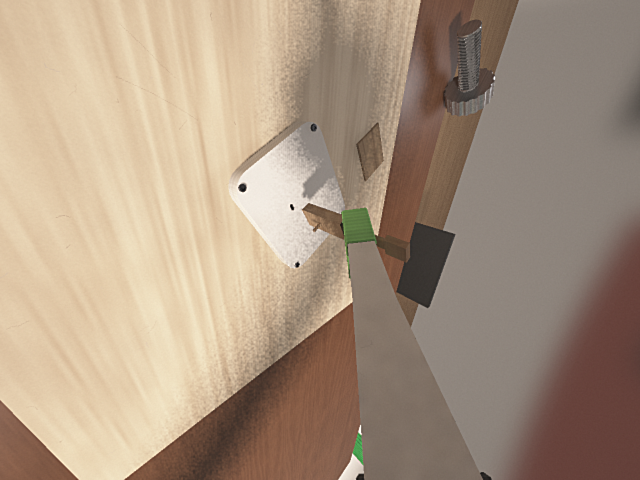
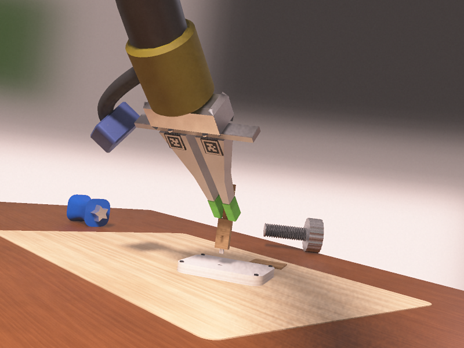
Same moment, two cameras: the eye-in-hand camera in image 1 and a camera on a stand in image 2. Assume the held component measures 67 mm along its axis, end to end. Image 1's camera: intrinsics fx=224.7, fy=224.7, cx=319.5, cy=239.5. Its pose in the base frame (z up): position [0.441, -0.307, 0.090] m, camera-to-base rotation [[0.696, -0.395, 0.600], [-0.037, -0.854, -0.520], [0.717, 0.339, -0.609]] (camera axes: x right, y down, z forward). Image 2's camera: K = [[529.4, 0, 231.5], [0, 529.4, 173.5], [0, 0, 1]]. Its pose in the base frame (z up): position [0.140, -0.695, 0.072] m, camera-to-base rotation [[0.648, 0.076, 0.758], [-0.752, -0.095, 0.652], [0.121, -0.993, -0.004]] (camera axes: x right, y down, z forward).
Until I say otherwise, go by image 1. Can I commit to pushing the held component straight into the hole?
Yes. It's lined up and straight, so slide it straight in.
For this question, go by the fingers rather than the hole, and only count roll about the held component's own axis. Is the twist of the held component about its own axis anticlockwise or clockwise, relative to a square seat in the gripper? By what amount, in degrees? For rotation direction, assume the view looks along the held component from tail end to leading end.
Unclear from this view: somewhere between 26.0° clockwise and 20.0° anticlockwise. A closer look or another angle would help.
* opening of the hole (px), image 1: (292, 207)
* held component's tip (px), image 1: (303, 211)
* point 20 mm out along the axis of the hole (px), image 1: (313, 215)
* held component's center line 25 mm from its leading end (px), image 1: (334, 224)
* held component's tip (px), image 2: (221, 253)
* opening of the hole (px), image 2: (219, 264)
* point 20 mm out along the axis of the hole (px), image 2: (222, 244)
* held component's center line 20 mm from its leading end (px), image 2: (223, 232)
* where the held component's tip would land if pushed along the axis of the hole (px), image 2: (219, 264)
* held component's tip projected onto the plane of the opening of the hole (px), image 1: (291, 207)
